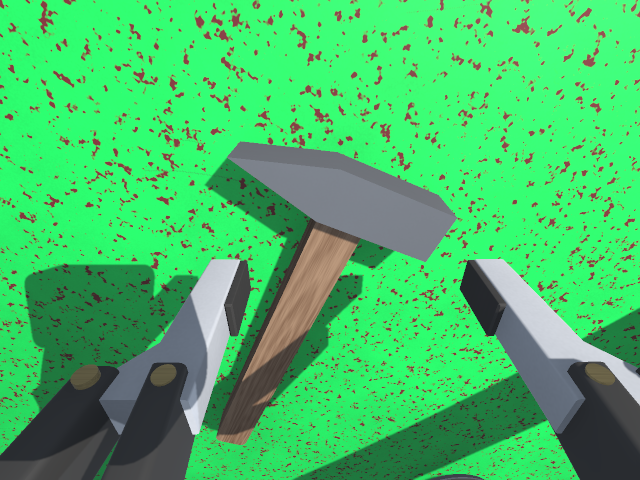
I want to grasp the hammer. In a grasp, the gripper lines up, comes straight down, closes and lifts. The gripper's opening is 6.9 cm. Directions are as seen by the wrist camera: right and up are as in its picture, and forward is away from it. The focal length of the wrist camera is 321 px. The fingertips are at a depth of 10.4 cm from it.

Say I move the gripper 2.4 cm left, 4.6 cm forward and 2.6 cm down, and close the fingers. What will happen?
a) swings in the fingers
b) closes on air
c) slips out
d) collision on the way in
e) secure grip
b
